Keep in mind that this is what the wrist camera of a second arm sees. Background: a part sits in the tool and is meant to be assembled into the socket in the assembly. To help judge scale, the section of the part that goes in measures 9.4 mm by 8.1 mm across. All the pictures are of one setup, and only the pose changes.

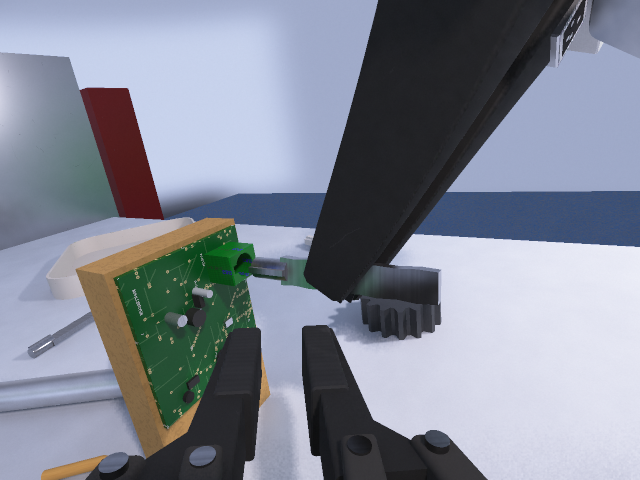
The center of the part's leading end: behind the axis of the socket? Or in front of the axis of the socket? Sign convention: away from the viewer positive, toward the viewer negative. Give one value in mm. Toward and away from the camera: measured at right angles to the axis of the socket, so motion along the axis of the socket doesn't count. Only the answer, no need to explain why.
-1.5
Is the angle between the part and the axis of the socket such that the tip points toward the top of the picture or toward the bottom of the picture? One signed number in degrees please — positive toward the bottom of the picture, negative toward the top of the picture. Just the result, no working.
1
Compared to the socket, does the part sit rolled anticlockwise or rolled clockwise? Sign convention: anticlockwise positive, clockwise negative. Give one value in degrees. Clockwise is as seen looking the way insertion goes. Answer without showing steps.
-12
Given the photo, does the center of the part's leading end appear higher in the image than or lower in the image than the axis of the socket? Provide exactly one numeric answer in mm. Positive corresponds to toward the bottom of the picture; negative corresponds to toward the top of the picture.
0.4
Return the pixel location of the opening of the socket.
(244, 264)
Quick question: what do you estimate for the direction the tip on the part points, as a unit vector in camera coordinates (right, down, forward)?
[-0.86, -0.04, 0.51]
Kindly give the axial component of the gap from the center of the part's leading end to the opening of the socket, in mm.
7.8

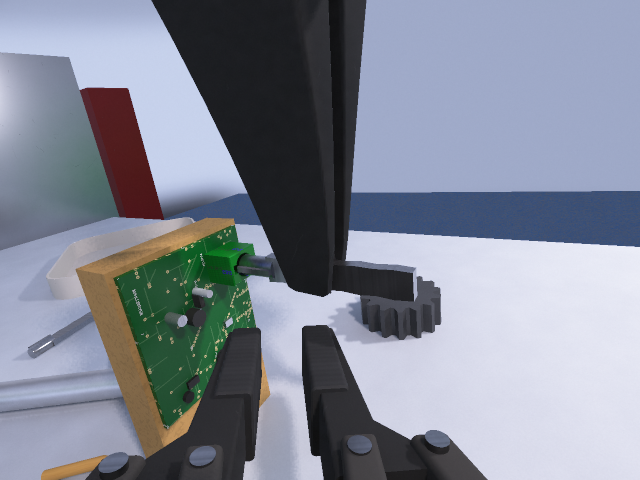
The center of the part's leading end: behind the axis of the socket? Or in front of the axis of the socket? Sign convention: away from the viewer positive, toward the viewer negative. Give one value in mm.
0.2
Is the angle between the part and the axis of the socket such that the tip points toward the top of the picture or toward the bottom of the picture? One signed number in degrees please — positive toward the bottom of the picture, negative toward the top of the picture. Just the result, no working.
0
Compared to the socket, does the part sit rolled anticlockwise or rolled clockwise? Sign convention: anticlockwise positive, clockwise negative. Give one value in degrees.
0
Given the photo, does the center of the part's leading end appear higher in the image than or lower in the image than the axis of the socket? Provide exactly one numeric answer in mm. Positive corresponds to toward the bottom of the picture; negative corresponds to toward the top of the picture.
-0.2
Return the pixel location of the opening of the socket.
(244, 264)
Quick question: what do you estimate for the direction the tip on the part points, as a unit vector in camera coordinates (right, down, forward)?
[-0.86, -0.05, 0.51]
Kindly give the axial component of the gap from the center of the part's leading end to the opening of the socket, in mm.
0.2

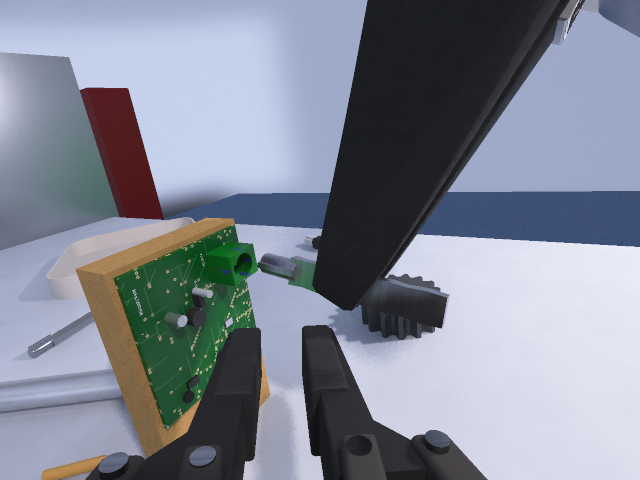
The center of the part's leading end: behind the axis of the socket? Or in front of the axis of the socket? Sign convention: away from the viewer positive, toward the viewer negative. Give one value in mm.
1.2
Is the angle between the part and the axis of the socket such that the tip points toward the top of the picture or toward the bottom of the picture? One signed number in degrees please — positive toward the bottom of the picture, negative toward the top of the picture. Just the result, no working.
-7
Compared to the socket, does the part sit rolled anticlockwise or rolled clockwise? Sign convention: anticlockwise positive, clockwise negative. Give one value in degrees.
-15
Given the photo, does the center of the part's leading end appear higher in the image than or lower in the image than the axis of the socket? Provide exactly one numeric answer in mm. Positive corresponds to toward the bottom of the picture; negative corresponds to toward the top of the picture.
-1.7
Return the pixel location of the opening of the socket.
(244, 264)
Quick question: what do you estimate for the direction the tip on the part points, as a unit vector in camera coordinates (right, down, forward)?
[-0.86, -0.18, 0.49]
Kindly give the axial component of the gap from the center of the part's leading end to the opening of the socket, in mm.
9.7

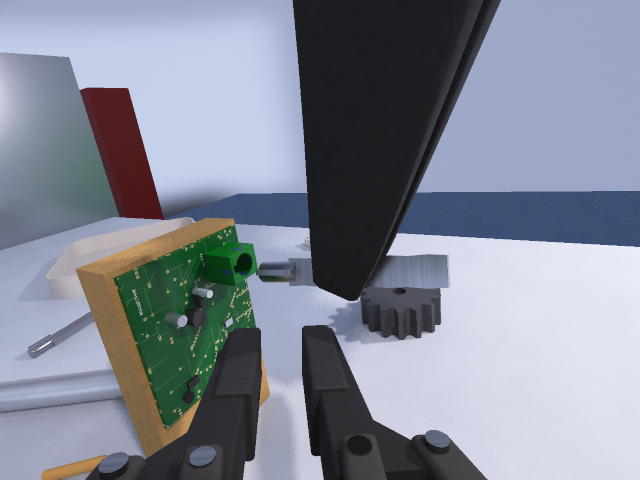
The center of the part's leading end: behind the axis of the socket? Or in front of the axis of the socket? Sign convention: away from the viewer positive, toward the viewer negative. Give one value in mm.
1.0
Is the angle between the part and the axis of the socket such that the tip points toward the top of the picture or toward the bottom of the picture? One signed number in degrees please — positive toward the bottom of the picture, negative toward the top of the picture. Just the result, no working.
6
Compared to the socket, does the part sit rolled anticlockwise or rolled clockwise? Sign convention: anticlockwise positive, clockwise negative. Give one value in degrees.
-21
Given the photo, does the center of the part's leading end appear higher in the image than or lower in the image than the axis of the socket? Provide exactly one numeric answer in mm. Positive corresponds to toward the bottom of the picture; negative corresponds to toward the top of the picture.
2.0
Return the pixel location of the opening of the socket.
(244, 264)
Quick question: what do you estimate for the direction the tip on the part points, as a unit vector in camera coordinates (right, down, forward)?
[-0.88, 0.05, 0.47]
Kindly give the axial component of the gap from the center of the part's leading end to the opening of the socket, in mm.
9.5

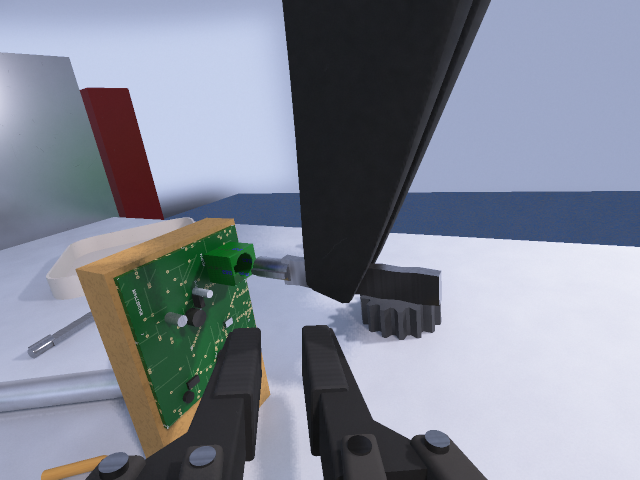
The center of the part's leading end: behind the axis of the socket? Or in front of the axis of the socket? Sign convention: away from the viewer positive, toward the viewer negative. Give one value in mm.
0.0
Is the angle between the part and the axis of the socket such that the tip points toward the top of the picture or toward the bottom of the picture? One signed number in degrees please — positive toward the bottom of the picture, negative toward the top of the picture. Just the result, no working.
0
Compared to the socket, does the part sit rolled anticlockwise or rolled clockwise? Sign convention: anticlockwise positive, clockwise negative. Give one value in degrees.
0
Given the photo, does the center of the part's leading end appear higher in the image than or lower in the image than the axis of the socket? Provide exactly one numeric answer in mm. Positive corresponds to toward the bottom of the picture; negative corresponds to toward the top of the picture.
0.0
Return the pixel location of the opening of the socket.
(244, 264)
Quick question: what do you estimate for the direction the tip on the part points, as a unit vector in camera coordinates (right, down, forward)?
[-0.86, -0.05, 0.51]
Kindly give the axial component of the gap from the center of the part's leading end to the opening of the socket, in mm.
7.6

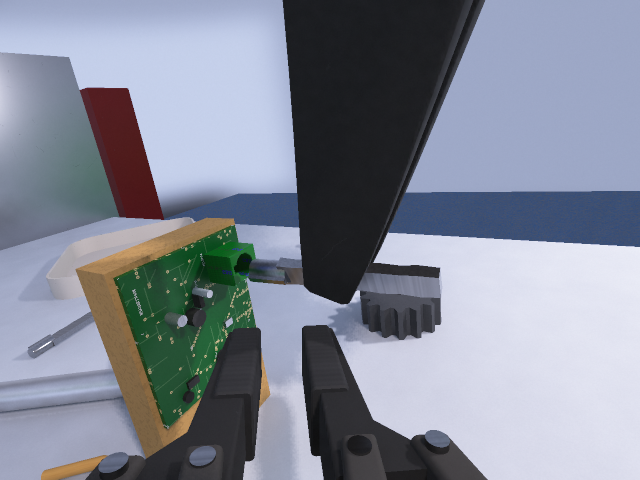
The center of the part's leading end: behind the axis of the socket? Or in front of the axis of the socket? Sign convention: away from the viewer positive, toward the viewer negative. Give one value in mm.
-2.2
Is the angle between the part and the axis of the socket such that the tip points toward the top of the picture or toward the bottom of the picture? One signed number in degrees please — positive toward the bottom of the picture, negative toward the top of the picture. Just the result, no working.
2
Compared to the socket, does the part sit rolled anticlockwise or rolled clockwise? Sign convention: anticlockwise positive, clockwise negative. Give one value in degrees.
25
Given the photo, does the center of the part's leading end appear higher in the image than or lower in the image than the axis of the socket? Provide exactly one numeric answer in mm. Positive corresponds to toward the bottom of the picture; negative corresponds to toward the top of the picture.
1.2
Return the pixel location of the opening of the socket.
(244, 264)
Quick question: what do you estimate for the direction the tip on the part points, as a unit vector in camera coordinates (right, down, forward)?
[-0.90, -0.02, 0.44]
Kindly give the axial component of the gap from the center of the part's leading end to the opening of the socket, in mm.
7.4

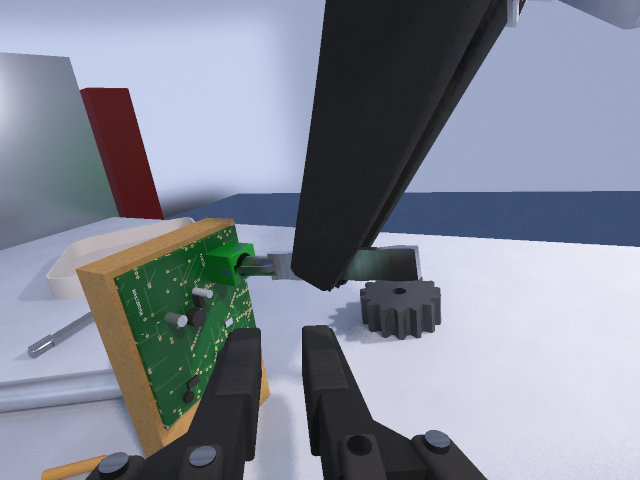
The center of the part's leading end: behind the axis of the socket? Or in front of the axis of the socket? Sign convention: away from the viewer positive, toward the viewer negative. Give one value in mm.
0.2
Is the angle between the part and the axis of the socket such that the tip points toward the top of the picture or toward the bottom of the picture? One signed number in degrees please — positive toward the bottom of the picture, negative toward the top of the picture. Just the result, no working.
6
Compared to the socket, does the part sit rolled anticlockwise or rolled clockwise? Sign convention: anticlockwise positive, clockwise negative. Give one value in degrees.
-7
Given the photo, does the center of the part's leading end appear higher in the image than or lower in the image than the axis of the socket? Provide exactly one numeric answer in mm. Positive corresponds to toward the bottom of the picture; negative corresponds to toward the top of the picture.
0.4
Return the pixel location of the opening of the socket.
(244, 264)
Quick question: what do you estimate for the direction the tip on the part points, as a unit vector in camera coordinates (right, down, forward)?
[-0.84, 0.06, 0.53]
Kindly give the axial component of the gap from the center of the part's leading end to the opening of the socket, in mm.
1.8

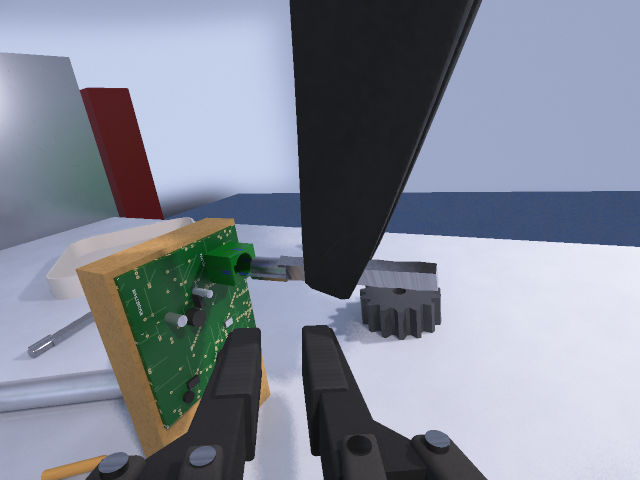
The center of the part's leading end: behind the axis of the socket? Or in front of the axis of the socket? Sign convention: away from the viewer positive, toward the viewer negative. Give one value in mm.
0.1
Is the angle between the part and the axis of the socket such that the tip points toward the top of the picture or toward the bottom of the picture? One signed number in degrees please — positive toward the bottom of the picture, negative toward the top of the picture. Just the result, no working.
3
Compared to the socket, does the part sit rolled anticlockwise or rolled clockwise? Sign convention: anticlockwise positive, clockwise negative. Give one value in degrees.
30
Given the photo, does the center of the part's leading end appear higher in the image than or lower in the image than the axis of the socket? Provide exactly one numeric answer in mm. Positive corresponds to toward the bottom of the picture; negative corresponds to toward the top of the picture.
0.2
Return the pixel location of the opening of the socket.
(244, 264)
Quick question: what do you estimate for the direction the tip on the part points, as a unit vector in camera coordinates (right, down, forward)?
[-0.91, -0.01, 0.41]
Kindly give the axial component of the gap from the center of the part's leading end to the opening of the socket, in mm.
5.6
